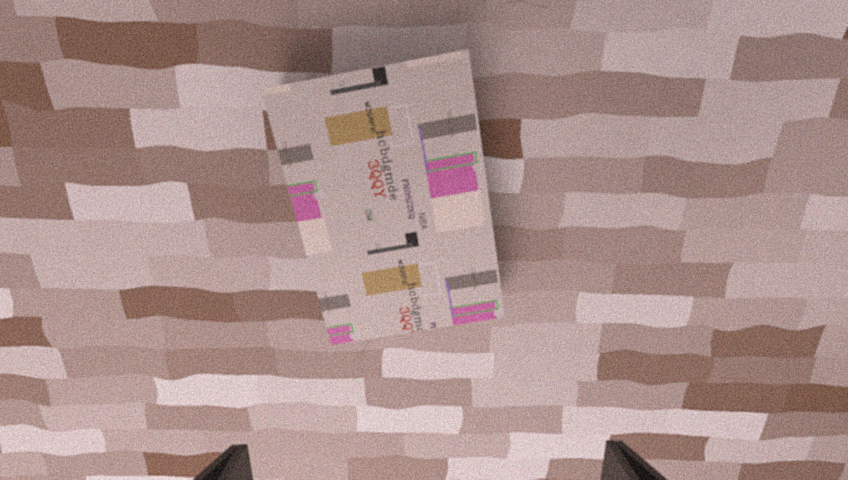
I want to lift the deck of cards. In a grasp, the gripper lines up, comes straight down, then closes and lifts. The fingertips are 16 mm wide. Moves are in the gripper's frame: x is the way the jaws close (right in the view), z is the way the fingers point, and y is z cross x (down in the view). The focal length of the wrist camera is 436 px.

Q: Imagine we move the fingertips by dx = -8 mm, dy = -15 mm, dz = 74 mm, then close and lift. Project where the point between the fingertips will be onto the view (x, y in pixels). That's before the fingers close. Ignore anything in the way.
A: (403, 278)

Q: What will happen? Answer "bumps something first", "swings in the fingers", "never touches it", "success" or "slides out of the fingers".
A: success

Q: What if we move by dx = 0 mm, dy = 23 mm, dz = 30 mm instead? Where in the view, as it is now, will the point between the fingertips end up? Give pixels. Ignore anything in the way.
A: (426, 453)
